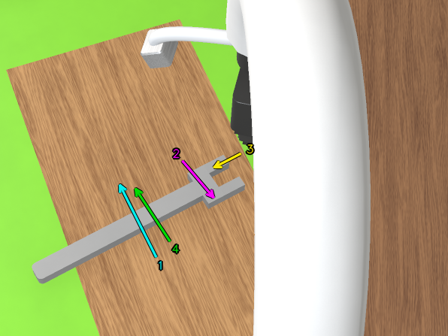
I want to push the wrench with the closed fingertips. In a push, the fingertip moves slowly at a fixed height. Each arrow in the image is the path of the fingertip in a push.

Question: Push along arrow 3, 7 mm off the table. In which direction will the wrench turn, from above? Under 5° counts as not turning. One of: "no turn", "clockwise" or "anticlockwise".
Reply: no turn
